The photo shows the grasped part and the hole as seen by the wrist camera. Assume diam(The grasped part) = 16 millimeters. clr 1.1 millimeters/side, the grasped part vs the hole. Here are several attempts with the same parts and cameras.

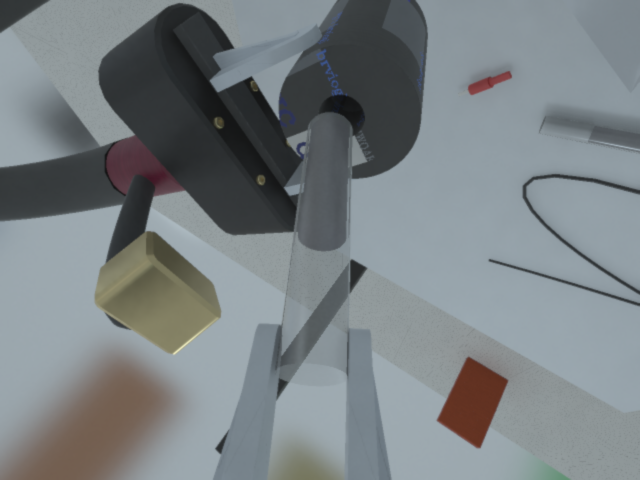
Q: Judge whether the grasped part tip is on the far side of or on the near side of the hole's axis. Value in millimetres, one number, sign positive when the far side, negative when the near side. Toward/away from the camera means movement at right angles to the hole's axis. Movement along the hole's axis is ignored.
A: -1.4
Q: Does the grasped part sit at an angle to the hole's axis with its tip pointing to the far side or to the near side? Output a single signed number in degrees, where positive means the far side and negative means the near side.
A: -3
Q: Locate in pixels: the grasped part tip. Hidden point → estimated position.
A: (330, 130)
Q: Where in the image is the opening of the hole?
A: (341, 117)
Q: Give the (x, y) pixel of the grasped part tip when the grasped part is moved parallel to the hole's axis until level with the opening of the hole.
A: (337, 112)

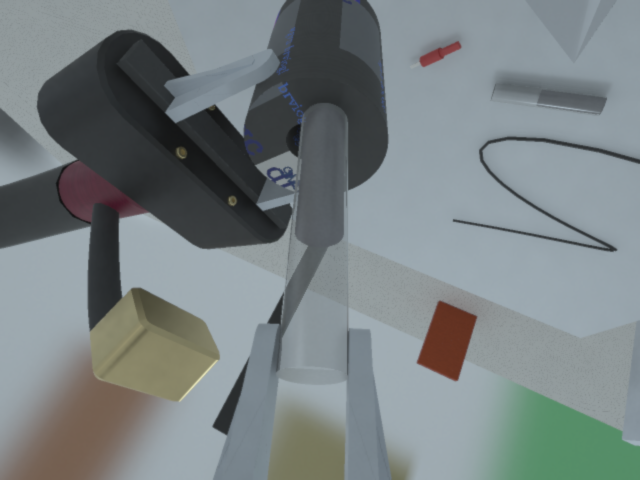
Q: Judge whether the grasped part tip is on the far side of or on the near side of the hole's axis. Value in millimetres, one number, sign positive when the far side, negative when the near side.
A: -13.1
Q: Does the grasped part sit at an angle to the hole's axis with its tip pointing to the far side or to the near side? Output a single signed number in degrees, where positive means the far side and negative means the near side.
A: -3
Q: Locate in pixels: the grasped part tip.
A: (324, 120)
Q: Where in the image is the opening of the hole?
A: (309, 142)
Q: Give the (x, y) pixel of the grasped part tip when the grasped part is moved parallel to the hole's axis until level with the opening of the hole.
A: (325, 114)

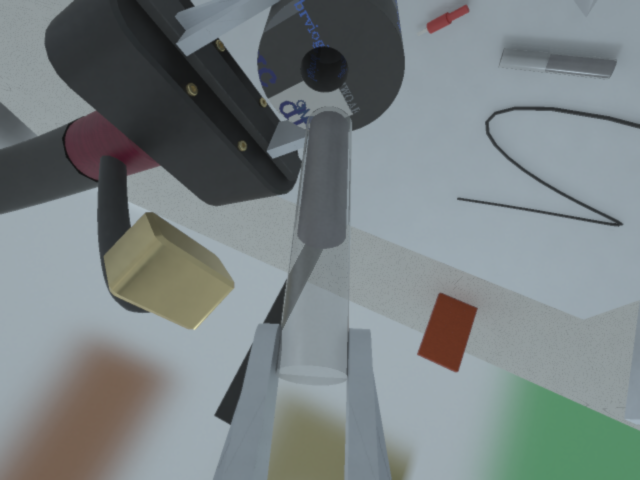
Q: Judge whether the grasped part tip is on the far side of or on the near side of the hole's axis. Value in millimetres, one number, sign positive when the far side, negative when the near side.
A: 6.2
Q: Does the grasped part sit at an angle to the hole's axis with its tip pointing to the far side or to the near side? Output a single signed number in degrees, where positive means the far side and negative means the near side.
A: -1
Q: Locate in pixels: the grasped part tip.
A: (329, 124)
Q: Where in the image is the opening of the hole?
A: (324, 70)
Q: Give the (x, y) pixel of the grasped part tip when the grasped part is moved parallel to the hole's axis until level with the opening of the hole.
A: (332, 86)

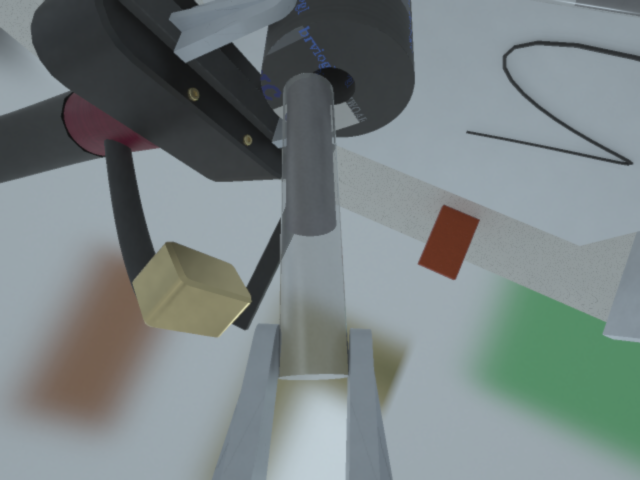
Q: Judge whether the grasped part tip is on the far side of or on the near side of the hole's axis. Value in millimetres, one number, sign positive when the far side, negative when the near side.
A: -11.1
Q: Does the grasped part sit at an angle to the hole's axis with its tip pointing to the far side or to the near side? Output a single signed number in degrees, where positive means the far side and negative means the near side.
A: 3
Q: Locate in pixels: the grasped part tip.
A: (308, 91)
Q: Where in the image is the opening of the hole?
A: (330, 87)
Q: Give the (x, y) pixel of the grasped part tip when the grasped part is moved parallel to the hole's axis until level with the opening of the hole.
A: (311, 60)

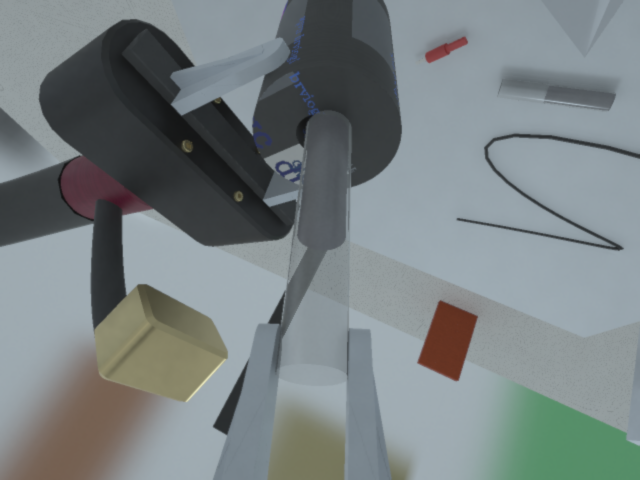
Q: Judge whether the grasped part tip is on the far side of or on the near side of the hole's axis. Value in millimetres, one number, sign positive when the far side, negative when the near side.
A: -5.3
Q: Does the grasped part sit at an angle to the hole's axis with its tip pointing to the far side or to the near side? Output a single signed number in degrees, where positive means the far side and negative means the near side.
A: -1
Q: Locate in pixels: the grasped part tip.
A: (329, 128)
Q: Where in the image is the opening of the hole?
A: (320, 135)
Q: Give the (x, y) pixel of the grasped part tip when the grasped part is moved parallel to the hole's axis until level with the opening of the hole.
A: (329, 123)

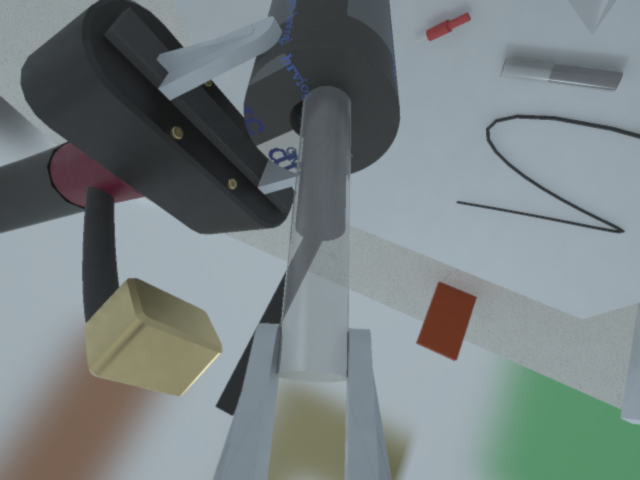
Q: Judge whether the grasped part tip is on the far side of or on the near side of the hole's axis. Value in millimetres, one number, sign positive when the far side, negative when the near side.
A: -8.7
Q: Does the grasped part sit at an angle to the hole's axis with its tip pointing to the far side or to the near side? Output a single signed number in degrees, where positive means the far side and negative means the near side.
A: -5
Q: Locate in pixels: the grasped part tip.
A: (327, 104)
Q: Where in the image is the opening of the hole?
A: (314, 120)
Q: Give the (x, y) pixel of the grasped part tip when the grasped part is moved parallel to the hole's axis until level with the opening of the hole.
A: (327, 100)

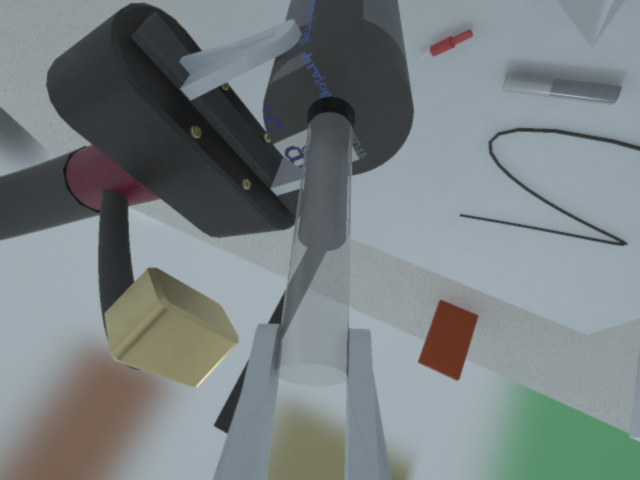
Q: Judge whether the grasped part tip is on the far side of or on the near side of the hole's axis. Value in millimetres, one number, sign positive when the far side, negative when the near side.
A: 0.0
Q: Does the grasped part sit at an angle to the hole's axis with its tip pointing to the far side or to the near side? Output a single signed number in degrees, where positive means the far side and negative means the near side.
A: 0
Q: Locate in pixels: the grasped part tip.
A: (330, 130)
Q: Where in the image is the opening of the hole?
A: (331, 118)
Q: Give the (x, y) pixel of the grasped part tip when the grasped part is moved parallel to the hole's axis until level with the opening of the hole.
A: (331, 118)

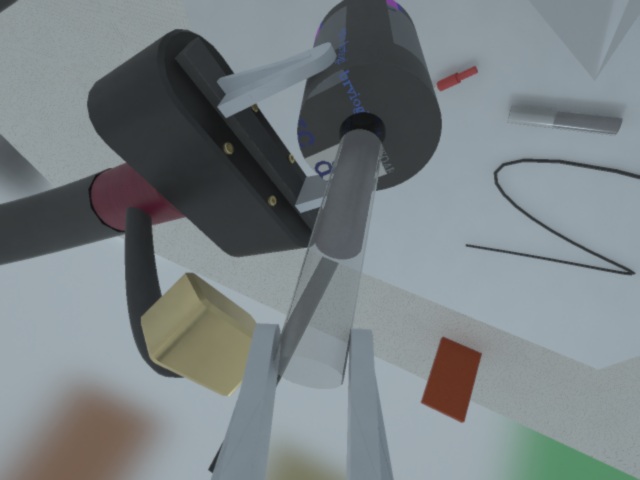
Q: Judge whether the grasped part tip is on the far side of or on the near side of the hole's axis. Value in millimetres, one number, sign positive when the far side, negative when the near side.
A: -0.4
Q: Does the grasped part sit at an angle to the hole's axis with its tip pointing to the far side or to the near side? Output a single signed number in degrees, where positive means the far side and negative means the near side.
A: 0
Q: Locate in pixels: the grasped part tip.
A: (361, 147)
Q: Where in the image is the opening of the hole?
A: (362, 133)
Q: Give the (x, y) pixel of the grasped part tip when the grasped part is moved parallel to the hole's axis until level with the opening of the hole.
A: (360, 133)
